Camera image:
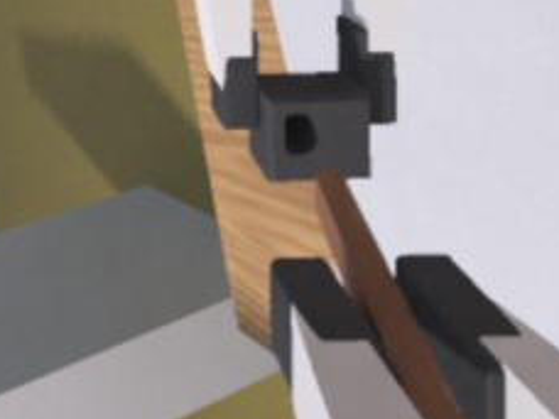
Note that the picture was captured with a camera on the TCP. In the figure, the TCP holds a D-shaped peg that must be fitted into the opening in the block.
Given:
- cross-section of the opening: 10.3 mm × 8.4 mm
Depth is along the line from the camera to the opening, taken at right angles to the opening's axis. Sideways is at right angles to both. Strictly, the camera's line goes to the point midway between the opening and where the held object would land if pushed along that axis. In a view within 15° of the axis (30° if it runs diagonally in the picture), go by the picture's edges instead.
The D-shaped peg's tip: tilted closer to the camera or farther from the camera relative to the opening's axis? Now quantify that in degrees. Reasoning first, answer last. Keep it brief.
Tip at [327, 191]
50 mm back along its center line: [407, 381]
If it were straight, that would be at [481, 389]
The difference has a component of 45.9 px closer to the camera
At about 7.28 px/mm, that's 45.9 / 7.28 = 6.3 mm
Its rear end leans asin(6.3 / 50) = 7° that way, so its tip points farther from the camera
So: Farther, 7°

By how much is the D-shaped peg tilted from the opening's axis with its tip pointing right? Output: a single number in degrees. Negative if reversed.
8

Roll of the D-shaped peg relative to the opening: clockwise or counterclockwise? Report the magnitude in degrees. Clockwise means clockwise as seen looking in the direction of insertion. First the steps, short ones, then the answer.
Across its tip, its midline runs from [309, 190] to [346, 193]
Matched to the opening, that would run from [310, 190] to [346, 192]
So it's rolled about 1° clockwise
So: Clockwise, 1°

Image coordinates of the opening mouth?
[298, 134]

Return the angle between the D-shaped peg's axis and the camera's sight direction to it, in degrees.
28°

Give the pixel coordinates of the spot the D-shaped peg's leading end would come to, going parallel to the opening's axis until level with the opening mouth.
[289, 142]
